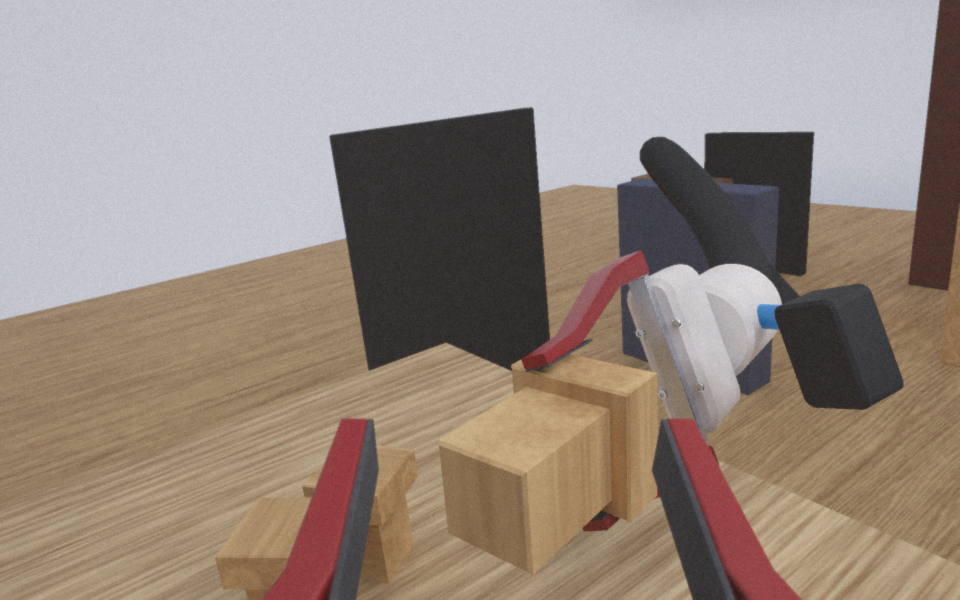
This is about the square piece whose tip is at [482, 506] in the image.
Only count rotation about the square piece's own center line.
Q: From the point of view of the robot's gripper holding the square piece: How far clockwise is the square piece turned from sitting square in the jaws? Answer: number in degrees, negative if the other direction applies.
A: -22

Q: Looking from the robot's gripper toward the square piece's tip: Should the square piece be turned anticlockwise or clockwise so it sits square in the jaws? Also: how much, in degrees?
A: clockwise, 22°

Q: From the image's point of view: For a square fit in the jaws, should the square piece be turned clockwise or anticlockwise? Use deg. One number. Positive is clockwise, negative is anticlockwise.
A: -22
